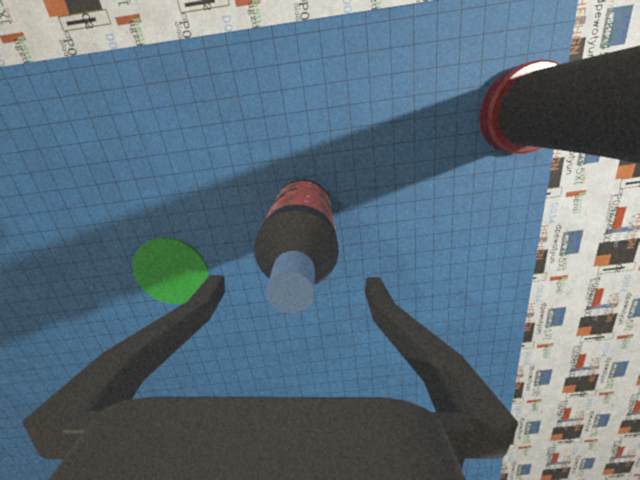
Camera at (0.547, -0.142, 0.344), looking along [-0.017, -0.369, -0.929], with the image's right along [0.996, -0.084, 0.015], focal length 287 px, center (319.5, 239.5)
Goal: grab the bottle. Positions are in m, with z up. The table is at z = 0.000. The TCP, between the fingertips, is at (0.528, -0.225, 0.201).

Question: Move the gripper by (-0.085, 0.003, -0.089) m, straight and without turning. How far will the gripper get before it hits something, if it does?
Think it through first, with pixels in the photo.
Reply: Path of the gripper's tip: (295, 285) to (202, 236)
Height above the table: 0.201 m to 0.112 m
After 0.043 m, a finger hits the bottle at (313, 270).
Answer: About 0.043 m

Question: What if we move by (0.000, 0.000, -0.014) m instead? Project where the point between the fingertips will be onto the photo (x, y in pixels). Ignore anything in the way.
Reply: (296, 273)

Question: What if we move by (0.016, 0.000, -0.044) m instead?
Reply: (322, 251)
